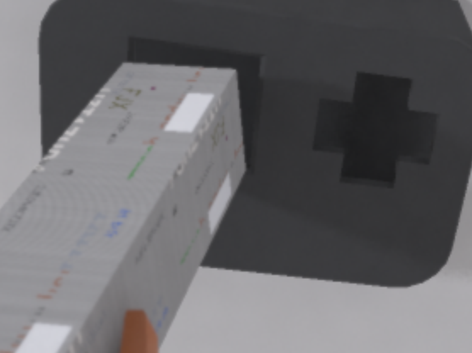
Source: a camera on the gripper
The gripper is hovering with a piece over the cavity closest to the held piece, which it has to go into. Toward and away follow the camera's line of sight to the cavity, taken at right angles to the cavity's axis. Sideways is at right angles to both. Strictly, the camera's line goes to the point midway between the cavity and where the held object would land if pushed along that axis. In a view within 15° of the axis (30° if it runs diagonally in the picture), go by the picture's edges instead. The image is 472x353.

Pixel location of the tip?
(186, 117)

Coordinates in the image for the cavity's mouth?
(193, 109)

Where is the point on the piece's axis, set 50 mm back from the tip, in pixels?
(83, 279)

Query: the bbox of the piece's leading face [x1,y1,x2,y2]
[124, 62, 245, 169]

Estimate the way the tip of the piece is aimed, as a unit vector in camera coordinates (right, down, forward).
[0.15, -0.58, 0.80]

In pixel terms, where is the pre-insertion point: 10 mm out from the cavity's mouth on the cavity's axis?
(187, 129)

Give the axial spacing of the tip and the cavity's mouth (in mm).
5.9 mm

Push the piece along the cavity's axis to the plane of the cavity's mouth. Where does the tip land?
(190, 105)

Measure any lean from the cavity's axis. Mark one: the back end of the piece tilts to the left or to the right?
left

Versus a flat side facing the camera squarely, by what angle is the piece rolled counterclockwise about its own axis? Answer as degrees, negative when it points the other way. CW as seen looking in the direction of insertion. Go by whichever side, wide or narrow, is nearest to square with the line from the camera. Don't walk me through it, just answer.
34

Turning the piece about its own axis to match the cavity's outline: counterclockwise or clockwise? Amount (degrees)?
Clockwise, 9°

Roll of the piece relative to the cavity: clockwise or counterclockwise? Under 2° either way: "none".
Counterclockwise

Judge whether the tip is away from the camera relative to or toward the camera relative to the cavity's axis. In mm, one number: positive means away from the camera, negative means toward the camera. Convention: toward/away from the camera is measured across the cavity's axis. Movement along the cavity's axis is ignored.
-0.5

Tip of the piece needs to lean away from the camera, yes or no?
Yes

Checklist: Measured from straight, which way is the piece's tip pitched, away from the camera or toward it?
The tip is pitched 9° toward the camera.

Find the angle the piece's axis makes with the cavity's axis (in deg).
11°
